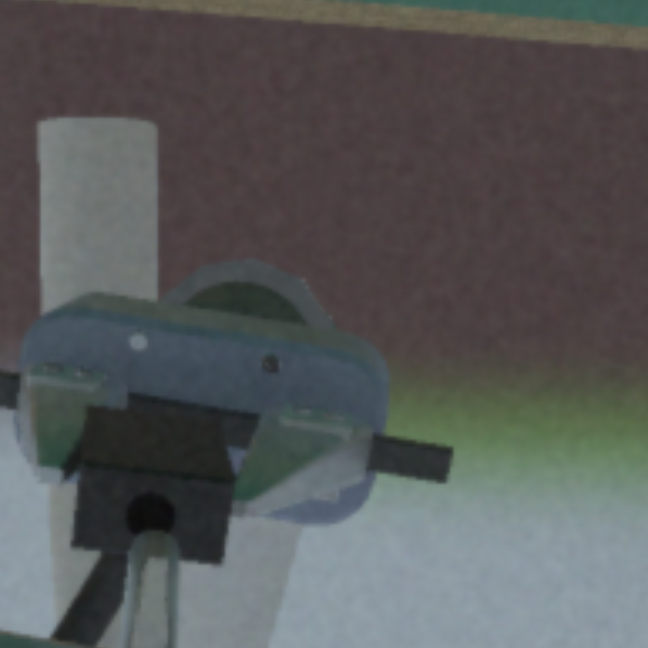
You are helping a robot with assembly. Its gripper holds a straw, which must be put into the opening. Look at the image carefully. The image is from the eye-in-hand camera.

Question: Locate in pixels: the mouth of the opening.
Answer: (150, 516)

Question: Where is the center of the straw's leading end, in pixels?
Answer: (154, 554)

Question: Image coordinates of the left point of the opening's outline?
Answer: (125, 518)

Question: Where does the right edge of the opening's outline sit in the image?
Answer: (175, 515)

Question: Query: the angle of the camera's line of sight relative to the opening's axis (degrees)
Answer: 17

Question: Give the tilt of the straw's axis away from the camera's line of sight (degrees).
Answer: 17

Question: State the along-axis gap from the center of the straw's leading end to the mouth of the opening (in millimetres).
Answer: 19.4

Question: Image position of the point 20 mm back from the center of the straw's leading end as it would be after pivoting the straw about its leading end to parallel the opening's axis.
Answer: (157, 590)

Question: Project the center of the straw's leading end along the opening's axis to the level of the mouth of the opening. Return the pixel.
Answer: (152, 523)

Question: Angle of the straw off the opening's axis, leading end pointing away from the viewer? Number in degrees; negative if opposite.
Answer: 1

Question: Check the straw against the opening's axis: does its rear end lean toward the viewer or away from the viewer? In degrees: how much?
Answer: 1° toward

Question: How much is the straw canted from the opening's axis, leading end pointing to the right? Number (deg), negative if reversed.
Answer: 2

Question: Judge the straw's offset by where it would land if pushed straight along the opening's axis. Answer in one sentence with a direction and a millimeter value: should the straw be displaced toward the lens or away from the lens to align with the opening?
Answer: It should be displaced 1.4 mm toward the lens.

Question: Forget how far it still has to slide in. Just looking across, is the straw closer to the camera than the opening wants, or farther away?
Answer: farther away
